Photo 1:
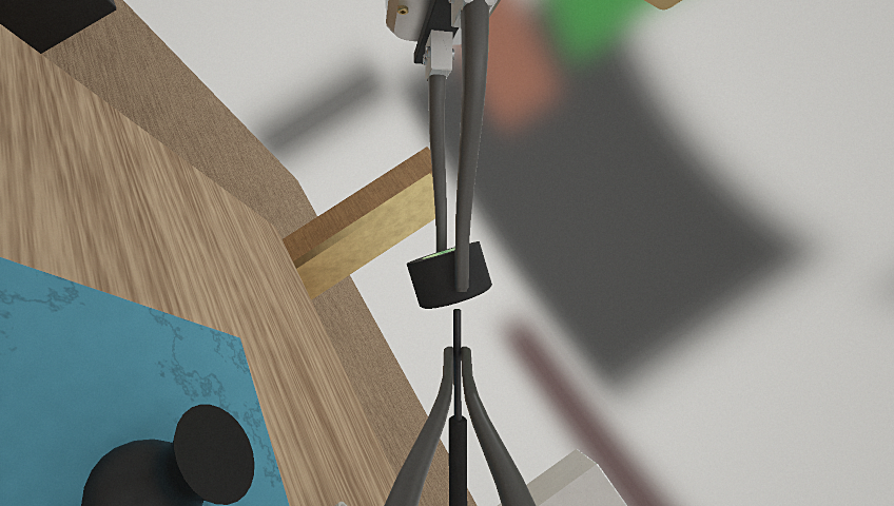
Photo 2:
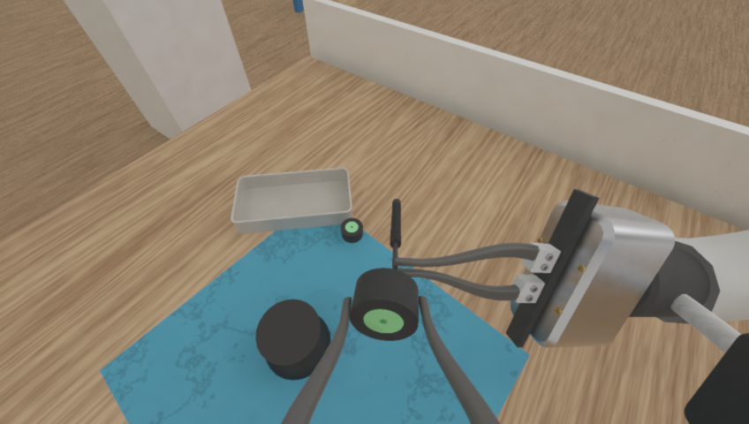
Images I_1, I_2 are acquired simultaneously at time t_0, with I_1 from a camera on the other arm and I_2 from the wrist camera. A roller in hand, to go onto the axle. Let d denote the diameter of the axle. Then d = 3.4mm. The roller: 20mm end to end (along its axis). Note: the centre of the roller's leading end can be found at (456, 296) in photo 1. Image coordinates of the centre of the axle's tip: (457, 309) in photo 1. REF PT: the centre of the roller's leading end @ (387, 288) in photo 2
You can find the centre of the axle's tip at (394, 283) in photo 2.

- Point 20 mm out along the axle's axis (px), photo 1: (456, 263)
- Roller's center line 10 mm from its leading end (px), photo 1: (449, 274)
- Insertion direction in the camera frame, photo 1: [0.01, 1.00, 0.05]
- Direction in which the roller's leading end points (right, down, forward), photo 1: [0.29, 0.96, 0.05]
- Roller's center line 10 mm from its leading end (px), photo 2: (385, 304)
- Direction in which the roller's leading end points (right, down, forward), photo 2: [0.14, -0.60, 0.79]
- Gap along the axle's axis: 5.2 mm
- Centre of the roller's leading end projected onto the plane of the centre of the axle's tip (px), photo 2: (387, 282)
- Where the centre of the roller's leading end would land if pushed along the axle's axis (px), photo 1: (456, 307)

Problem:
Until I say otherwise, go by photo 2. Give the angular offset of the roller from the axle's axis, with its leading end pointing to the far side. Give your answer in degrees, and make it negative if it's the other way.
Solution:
-16

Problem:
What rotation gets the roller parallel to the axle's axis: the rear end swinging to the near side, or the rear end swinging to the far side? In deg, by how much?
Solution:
16° to the near side

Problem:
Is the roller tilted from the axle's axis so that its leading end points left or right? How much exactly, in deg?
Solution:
2° right

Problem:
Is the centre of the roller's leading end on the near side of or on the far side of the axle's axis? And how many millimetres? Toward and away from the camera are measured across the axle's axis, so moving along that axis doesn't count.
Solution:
0.4 mm to the near side

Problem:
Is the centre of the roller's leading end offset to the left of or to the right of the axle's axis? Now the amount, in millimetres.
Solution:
3.8 mm left

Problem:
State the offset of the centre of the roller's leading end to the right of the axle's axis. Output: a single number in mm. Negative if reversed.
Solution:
-3.8

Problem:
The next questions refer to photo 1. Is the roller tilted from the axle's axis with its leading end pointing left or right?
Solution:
Right

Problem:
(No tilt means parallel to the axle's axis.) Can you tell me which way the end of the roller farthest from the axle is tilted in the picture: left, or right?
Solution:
Left
